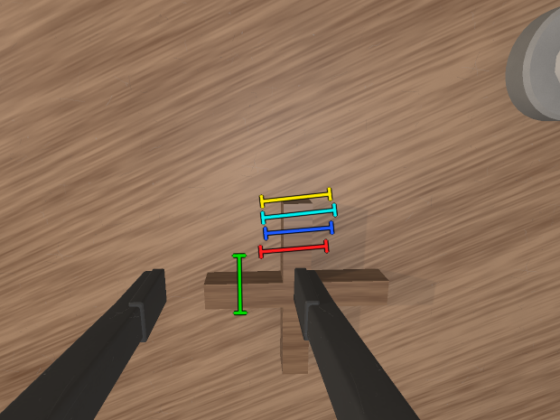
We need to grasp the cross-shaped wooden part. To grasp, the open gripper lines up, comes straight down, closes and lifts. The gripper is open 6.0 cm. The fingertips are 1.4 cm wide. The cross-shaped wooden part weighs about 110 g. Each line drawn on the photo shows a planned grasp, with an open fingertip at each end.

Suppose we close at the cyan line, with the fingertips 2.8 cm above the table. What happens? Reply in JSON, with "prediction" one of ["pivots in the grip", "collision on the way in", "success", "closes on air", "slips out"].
{"prediction": "closes on air"}
